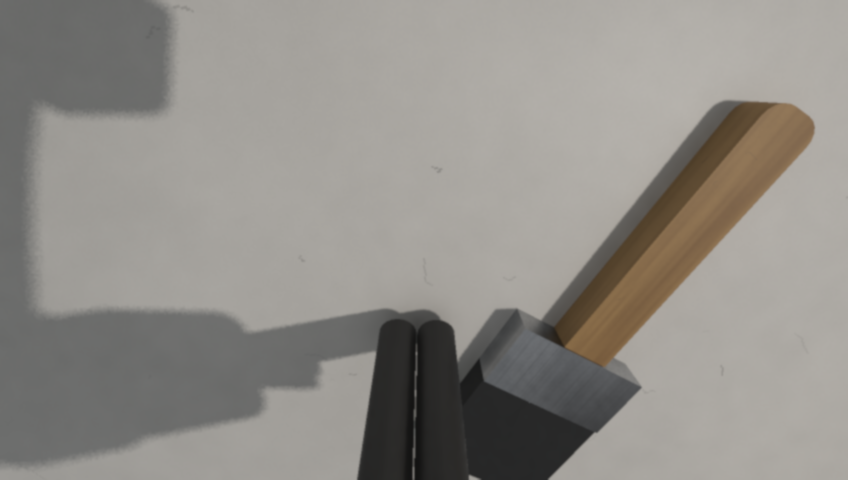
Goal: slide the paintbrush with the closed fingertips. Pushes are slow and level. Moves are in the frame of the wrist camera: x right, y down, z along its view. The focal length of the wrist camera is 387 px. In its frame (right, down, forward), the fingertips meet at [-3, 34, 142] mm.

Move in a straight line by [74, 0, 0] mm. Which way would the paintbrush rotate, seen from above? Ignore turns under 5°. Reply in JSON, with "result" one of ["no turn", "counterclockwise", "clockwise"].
{"result": "clockwise"}
